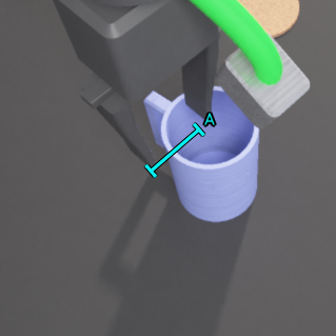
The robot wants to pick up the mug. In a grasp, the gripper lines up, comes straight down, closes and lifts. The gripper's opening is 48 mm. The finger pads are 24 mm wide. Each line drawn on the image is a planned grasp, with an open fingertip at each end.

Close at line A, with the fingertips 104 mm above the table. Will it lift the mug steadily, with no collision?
No
